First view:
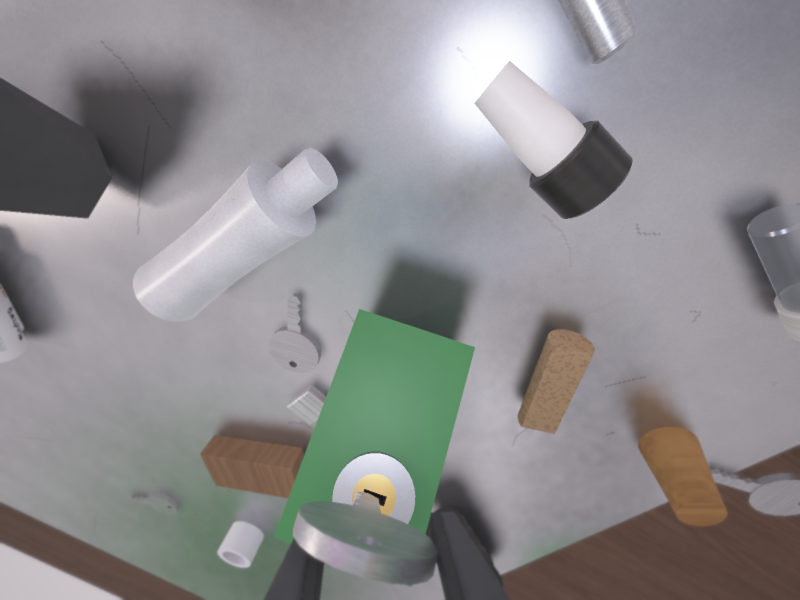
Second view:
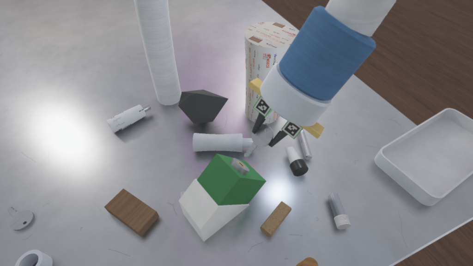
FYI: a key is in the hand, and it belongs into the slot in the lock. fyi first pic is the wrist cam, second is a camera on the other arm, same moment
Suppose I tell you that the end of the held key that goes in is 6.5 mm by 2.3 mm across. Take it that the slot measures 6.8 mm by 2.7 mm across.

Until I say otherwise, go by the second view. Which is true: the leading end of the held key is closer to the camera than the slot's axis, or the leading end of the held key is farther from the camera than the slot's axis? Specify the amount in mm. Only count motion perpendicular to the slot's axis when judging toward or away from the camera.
farther, 2.1 mm

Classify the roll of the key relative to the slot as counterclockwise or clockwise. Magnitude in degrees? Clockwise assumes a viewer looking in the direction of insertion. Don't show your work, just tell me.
counterclockwise, 3 degrees

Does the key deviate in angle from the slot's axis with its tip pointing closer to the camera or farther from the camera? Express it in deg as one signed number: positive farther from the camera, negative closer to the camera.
1

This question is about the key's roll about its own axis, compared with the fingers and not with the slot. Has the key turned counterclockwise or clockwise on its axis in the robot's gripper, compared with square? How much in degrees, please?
clockwise, 20 degrees
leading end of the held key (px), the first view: (364, 497)
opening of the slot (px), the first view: (374, 497)
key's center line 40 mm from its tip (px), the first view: (366, 552)
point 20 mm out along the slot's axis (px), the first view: (373, 514)
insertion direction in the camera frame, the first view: [-0.05, 0.28, 0.96]
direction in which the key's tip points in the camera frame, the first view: [-0.09, 0.27, 0.96]
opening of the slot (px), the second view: (241, 164)
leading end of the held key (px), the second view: (244, 156)
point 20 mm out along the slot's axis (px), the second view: (251, 150)
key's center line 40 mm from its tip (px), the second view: (266, 130)
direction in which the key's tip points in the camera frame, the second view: [-0.62, 0.77, 0.16]
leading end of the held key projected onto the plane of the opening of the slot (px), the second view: (240, 162)
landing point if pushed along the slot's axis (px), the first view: (365, 490)

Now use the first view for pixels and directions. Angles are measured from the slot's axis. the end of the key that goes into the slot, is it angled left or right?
left

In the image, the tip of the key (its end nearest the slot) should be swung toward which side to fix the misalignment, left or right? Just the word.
right
